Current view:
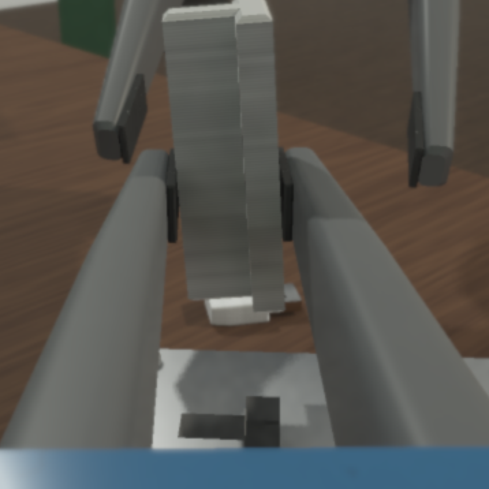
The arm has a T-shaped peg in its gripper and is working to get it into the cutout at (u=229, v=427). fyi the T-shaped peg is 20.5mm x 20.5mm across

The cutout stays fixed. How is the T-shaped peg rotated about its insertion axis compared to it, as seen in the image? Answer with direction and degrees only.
counterclockwise 5 degrees
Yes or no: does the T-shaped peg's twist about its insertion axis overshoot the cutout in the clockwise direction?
No
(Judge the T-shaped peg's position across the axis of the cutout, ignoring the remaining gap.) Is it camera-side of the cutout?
No.
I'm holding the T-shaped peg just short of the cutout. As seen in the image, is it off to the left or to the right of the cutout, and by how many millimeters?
To the right, 1 mm
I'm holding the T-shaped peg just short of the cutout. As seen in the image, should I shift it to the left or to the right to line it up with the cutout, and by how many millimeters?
To the left, 1 mm
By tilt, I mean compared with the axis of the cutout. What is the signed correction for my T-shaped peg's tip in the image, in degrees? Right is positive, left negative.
-3°
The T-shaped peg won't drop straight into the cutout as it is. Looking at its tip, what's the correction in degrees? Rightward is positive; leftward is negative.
-3°
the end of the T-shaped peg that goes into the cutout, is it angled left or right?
right
